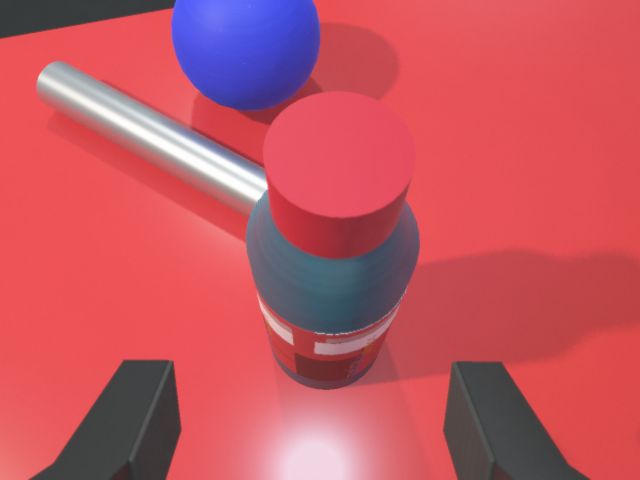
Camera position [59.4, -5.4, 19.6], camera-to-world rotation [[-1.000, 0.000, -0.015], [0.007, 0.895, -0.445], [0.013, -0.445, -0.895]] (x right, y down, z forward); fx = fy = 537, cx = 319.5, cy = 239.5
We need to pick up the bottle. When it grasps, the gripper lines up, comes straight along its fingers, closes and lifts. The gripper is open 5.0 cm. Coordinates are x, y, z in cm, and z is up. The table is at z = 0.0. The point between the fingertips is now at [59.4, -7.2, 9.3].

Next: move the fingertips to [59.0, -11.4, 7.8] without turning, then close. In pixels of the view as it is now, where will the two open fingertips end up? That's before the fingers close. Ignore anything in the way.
[227, 233] and [429, 234]

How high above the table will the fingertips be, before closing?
7.8 cm

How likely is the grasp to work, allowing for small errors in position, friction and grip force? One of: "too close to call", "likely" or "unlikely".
likely

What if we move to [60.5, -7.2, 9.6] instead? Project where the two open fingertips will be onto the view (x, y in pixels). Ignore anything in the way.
[111, 393] and [388, 394]

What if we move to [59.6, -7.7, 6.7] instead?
[197, 395] and [411, 395]

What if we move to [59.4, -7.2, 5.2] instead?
[214, 425] and [411, 426]

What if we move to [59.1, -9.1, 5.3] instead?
[231, 354] and [417, 355]

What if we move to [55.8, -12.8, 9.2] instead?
[359, 154] and [570, 156]

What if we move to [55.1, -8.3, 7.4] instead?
[390, 361] and [608, 362]

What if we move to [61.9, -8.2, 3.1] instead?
[142, 403] and [311, 404]
